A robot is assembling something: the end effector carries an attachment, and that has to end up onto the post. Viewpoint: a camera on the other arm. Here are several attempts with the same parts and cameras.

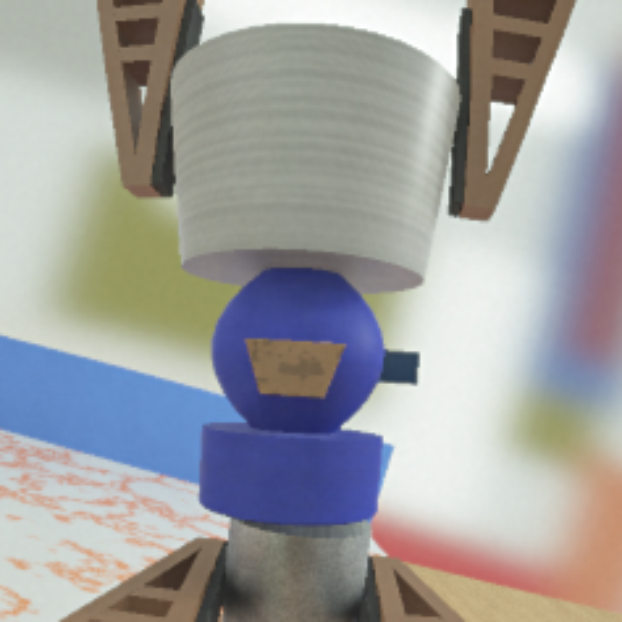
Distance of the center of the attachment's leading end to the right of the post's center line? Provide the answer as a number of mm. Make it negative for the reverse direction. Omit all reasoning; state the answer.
-2.1
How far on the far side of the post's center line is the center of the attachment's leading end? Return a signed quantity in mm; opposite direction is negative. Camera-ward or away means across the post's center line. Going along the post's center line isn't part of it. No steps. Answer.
-1.9
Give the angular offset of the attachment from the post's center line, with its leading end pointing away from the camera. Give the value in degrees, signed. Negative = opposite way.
0
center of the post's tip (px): (301, 519)

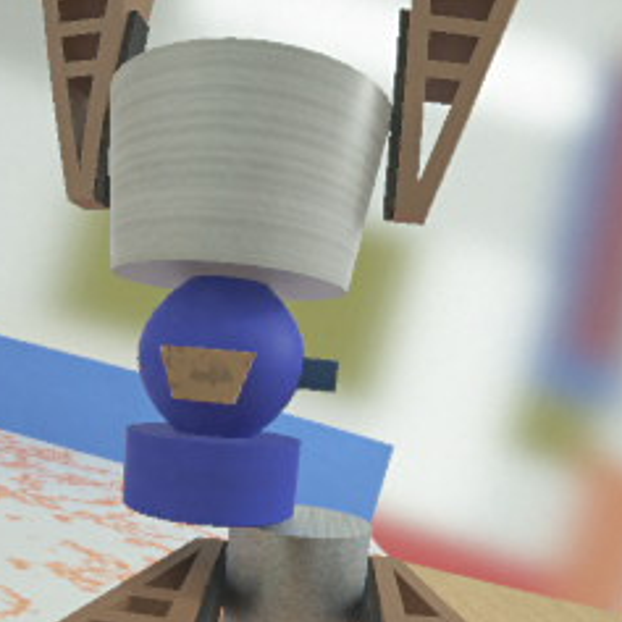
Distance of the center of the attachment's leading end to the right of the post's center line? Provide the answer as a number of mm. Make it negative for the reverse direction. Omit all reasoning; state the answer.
-13.5
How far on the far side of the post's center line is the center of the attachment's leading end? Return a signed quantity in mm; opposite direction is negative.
1.2
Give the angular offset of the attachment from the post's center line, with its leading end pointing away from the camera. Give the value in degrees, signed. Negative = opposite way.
0
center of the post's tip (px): (301, 519)

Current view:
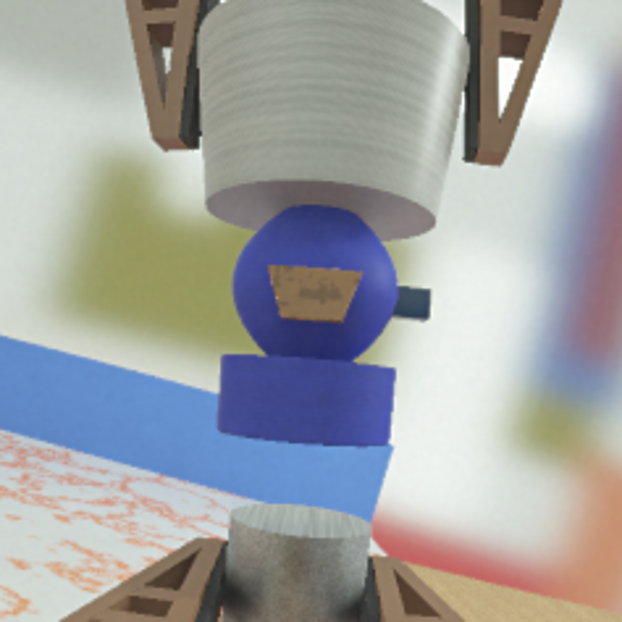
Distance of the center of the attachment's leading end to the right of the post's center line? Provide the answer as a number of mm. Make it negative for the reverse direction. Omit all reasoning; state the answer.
-1.0
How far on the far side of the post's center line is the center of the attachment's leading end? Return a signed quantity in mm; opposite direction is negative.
1.8
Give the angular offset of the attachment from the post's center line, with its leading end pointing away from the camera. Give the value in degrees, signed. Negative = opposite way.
0
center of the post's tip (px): (301, 519)

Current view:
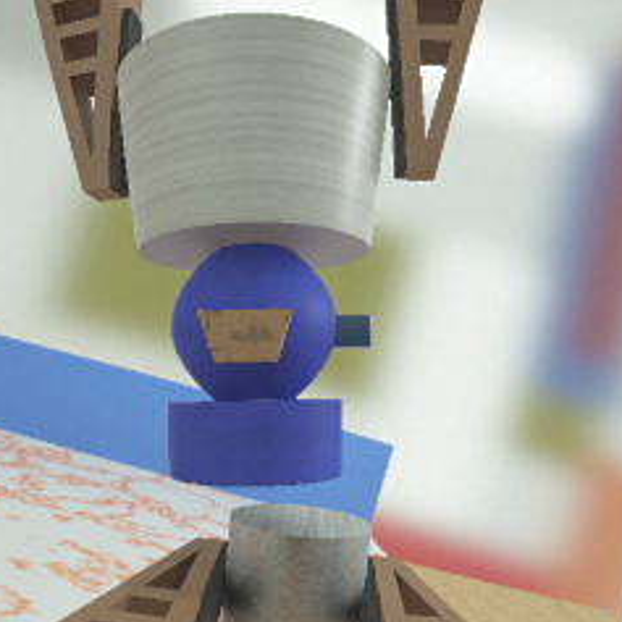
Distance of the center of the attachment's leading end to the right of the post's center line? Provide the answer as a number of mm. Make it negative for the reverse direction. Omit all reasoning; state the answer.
-7.1
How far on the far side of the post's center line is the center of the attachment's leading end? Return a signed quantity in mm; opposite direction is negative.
1.4
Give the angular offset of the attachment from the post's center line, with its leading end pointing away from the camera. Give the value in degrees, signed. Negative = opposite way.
-1
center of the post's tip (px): (301, 519)

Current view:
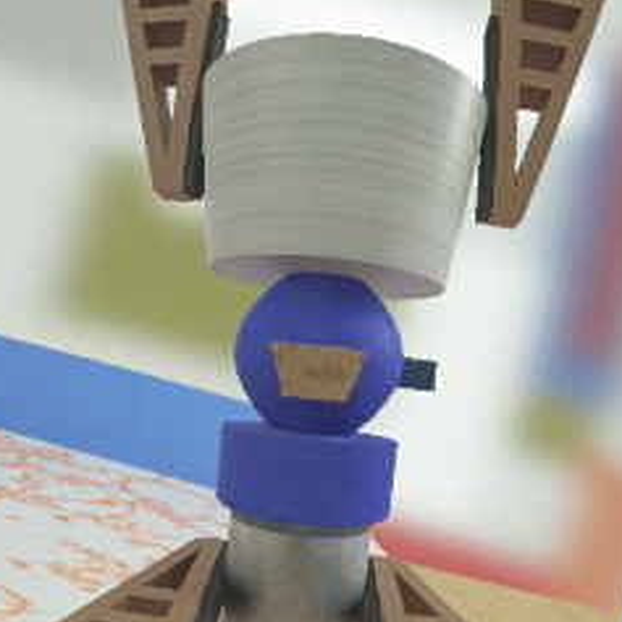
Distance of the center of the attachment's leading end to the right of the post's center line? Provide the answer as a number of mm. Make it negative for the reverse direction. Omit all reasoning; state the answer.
0.0
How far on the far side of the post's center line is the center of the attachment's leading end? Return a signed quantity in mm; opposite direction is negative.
0.0
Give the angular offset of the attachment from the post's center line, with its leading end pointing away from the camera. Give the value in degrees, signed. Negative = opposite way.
0
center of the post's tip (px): (301, 519)
